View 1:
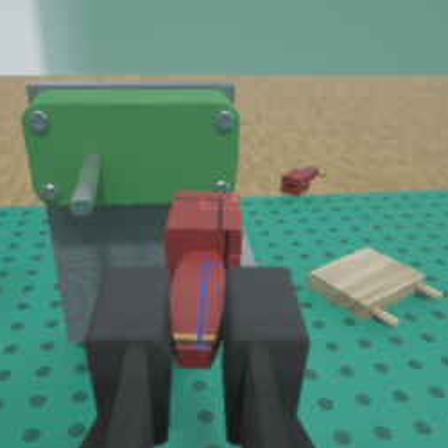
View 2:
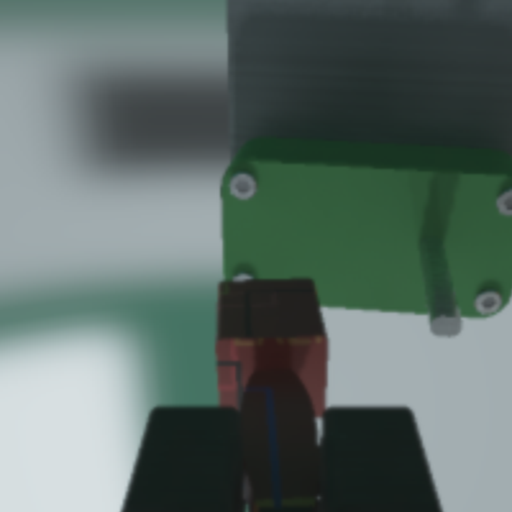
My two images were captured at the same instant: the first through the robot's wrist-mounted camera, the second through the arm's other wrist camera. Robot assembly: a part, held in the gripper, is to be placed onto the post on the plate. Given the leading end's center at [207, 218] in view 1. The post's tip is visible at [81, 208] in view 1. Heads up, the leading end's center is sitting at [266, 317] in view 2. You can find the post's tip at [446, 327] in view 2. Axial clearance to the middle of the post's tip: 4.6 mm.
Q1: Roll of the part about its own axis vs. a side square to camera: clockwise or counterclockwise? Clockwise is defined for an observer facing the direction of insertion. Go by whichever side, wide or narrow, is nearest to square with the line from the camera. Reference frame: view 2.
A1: Clockwise
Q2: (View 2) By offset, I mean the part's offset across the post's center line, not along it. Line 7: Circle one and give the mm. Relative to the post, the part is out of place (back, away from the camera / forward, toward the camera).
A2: Forward, toward the camera, 3.4 mm
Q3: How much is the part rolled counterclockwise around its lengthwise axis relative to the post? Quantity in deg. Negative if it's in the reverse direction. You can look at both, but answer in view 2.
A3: 1
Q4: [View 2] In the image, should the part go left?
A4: No
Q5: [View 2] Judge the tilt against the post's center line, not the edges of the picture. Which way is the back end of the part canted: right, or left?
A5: It's canted right.
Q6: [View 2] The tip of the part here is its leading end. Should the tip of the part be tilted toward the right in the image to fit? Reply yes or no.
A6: yes
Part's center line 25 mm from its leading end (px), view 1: [202, 271]
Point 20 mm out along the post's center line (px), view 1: [72, 246]
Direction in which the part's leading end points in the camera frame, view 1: [0.06, -0.53, 0.84]
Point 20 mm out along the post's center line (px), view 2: [457, 389]
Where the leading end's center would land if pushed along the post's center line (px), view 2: [270, 305]
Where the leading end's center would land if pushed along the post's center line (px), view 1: [204, 210]
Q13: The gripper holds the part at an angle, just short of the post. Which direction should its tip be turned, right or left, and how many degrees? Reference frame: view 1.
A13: Left, 10 degrees
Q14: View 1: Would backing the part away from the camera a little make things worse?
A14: Yes
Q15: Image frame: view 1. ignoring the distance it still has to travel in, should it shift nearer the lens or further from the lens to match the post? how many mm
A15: nearer the lens, 1.6 mm
